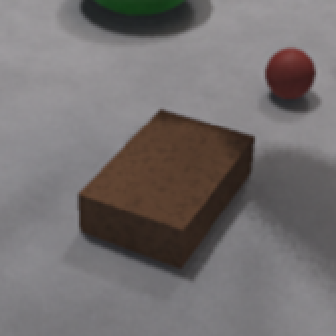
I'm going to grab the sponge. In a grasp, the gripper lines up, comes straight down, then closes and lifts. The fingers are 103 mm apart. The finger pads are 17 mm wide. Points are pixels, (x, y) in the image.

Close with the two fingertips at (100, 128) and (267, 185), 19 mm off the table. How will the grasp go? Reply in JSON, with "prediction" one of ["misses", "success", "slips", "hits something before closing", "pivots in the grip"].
{"prediction": "success"}
